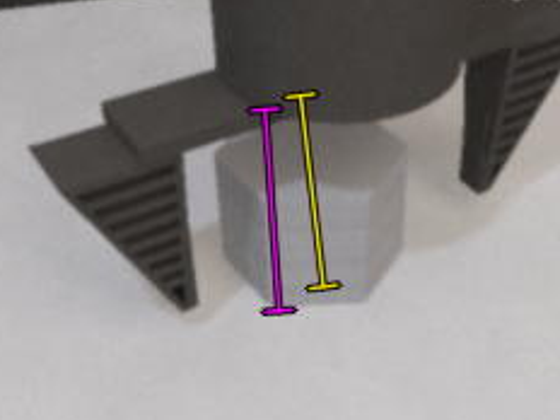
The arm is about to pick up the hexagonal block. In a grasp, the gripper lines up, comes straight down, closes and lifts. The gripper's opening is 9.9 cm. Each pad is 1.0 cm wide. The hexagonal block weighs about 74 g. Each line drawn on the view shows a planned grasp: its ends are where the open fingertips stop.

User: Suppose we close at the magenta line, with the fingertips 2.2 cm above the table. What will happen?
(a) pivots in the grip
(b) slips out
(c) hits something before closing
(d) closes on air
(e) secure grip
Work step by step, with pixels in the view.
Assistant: Open fingertips: [265, 109] and [279, 310]
Way in: clear.
The fingers overlap it by 1.7 cm from their tips.
Width at the pads: 4.8 cm
Once gripped, the pads press on it head-on.
Weight: about 74 g
Center of mass: [312, 203], 1.3 cm horizontally from the middle of where it's gripped
The pads can hold that.
Answer: e
